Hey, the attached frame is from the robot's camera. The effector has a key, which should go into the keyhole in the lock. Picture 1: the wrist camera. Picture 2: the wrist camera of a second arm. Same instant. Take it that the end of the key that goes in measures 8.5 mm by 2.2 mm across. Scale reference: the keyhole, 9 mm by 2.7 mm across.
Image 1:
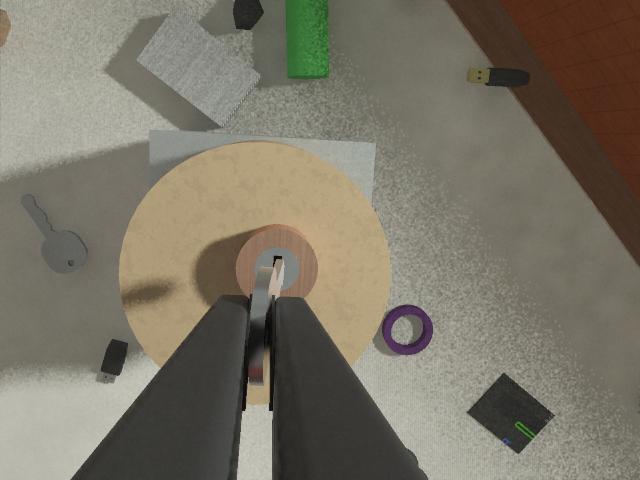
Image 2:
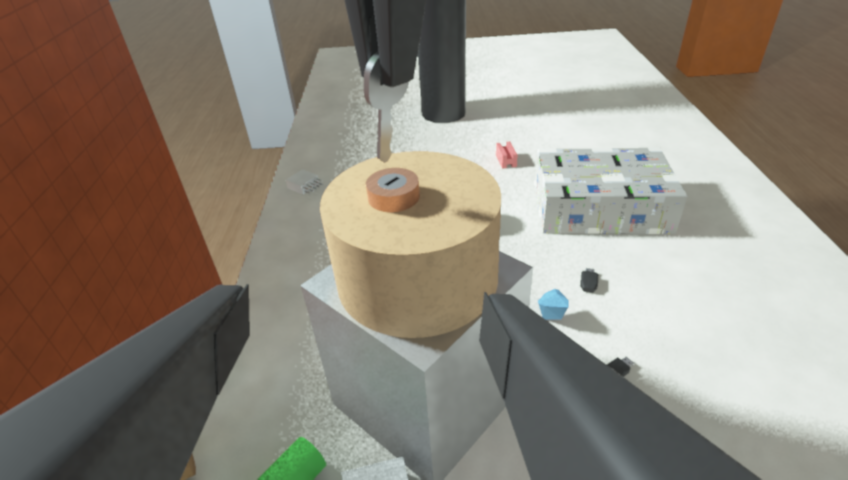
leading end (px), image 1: (280, 269)
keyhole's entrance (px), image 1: (277, 269)
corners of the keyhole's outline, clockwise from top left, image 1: (273, 255), (281, 255), (280, 282), (272, 282)
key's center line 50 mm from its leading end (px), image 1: (258, 341)
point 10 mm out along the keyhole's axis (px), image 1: (277, 277)
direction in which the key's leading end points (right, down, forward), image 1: [0.03, -0.25, 0.97]
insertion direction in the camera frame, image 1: [-0.09, -0.18, 0.98]
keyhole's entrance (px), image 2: (392, 181)
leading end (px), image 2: (384, 161)
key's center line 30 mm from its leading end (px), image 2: (386, 103)
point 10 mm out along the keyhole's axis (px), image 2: (390, 163)
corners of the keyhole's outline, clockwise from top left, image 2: (383, 184), (396, 176), (400, 178), (387, 186)
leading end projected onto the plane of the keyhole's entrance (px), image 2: (387, 183)
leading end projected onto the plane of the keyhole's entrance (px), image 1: (279, 260)

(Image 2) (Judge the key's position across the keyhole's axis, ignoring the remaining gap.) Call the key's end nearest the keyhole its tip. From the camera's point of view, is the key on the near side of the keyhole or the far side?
The near side.

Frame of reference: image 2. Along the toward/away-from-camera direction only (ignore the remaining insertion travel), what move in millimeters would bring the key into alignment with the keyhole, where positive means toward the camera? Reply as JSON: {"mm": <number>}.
{"mm": -1.4}

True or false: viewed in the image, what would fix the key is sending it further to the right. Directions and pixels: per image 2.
True

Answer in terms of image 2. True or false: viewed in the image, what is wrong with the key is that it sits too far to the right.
False

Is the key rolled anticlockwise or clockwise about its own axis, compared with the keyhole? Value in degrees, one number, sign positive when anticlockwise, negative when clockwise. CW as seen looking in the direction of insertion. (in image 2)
0

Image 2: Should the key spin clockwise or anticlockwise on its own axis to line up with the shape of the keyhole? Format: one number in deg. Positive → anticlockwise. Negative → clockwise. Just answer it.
0

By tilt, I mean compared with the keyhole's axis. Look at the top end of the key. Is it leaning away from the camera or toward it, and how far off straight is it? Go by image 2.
Toward the camera, 2 degrees

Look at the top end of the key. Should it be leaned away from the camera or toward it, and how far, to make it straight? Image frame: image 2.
Away from the camera, 2 degrees
